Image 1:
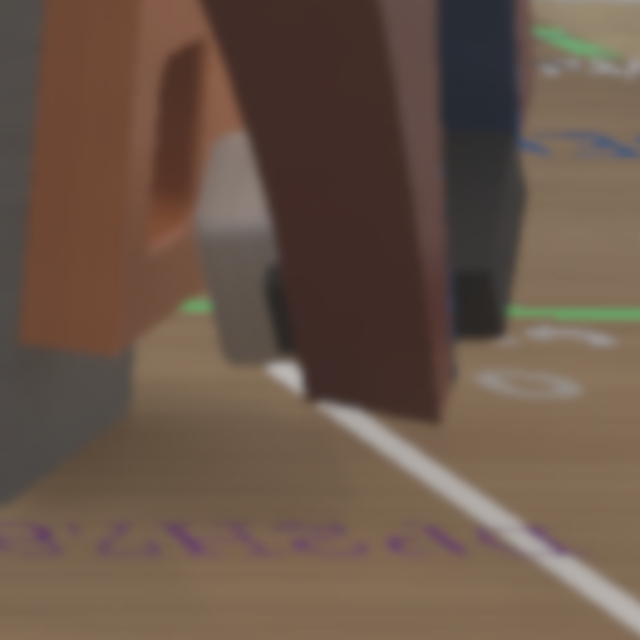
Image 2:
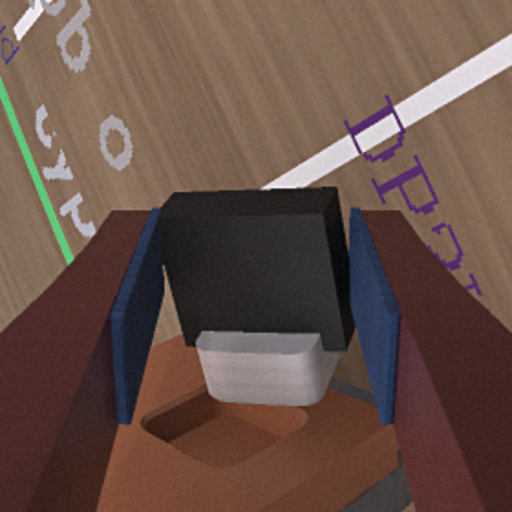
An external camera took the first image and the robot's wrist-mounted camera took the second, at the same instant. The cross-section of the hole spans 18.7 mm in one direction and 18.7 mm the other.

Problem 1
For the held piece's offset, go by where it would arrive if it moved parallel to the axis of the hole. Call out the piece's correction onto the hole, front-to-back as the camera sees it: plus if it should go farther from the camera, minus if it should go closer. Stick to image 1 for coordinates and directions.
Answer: +0.9 mm

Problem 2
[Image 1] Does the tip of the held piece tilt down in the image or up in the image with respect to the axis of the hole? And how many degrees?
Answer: Down, 11.4 deg

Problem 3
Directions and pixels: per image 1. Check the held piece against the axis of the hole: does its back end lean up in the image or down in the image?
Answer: Up

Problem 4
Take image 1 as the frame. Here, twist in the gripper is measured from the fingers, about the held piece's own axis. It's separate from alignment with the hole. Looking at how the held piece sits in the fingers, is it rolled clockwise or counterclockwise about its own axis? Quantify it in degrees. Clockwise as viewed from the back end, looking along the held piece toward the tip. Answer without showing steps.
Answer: Clockwise, 18.5 deg

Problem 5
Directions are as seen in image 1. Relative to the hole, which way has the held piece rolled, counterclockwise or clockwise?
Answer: Counterclockwise
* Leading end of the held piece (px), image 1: (221, 251)
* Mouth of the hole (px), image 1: (178, 143)
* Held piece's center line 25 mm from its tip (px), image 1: (474, 233)
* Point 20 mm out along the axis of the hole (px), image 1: (377, 168)
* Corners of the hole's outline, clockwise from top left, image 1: (162, 62), (209, 38), (194, 221), (147, 252)
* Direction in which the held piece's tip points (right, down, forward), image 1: [-0.94, 0.10, 0.31]
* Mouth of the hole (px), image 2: (223, 419)
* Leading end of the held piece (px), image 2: (279, 368)
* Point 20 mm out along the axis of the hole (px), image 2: (217, 299)
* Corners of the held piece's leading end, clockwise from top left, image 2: (245, 335), (347, 337), (319, 407), (208, 400)
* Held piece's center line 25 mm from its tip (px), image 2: (248, 224)
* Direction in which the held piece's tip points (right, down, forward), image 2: [0.19, 0.91, 0.38]
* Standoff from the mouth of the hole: 5.8 mm
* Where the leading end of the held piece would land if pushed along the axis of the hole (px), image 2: (280, 401)
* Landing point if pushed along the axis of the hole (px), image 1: (164, 243)

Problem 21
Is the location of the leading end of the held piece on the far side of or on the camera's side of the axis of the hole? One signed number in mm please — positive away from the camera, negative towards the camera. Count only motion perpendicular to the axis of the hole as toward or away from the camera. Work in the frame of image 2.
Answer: +4.8

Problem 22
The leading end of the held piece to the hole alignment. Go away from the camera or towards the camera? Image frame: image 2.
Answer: Towards
